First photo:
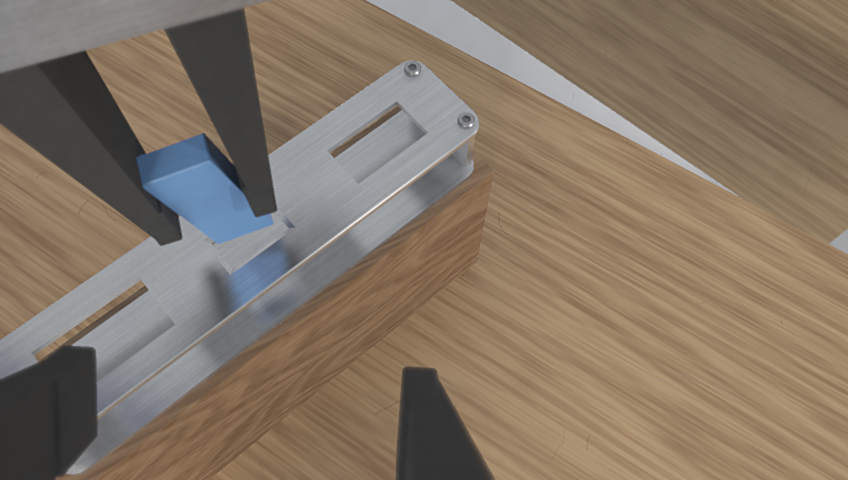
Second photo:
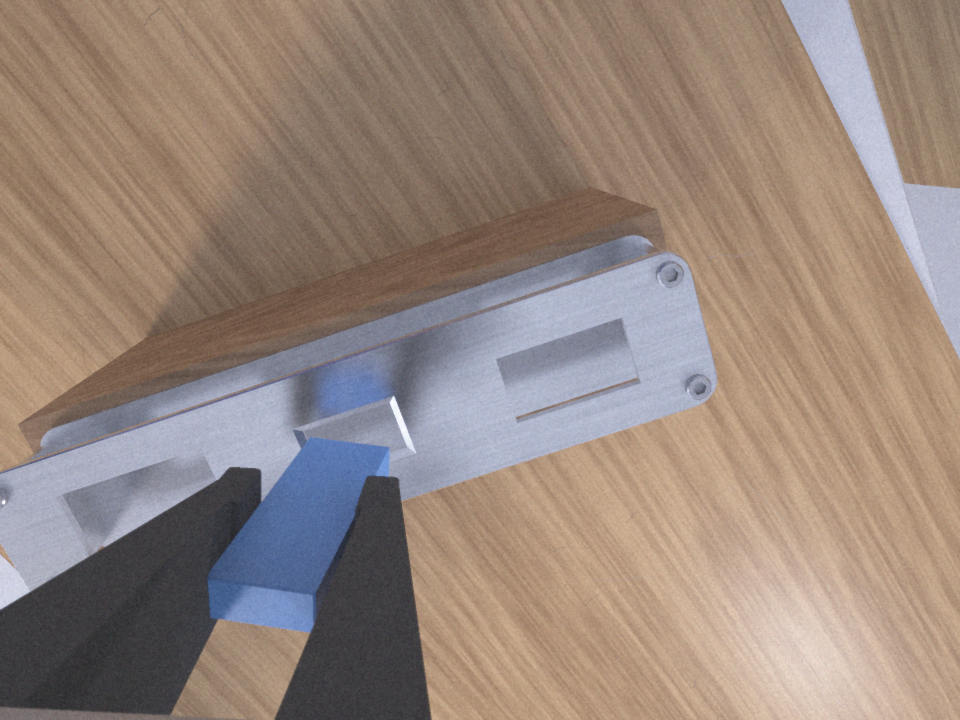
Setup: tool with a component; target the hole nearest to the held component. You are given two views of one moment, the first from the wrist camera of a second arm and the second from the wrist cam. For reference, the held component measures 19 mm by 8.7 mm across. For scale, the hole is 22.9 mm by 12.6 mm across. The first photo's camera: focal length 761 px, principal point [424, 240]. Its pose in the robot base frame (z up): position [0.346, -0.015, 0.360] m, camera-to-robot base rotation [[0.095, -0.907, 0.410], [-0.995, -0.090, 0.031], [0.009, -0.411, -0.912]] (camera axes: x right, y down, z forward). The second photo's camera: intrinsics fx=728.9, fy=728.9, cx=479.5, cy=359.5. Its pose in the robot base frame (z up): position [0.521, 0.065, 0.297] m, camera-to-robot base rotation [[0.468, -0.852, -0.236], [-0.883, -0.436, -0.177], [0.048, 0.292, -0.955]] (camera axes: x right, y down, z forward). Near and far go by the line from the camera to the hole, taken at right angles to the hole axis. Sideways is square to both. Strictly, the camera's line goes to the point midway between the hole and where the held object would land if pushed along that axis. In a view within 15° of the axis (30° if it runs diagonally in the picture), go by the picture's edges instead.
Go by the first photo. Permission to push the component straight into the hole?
No. Swing the component's rear end 10.0° right and 3.0° away from the camera, pivoting on its tip. Twist it 22.7° counterclockwise, as seen from its rear end. Then slide it straight in.
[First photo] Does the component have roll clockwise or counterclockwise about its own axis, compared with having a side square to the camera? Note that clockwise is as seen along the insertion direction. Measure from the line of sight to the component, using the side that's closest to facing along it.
Clockwise
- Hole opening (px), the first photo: [249, 234]
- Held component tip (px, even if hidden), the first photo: [243, 222]
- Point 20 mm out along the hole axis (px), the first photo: [236, 207]
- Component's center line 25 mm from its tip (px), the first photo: [213, 196]
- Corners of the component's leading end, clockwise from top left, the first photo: [214, 221], [266, 202], [272, 224], [219, 243]
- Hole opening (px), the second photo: [354, 441]
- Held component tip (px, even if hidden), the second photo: [350, 457]
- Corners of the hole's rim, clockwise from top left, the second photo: [301, 433], [389, 404], [407, 449], [321, 477]
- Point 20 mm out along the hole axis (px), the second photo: [344, 477]
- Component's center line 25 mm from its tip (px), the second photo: [314, 516]
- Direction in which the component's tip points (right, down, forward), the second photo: [0.12, -0.35, 0.93]
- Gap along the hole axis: 9.3 mm
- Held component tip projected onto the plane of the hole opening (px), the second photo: [354, 442]
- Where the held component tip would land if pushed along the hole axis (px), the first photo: [249, 234]
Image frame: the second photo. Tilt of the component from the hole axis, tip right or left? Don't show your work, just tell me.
Right
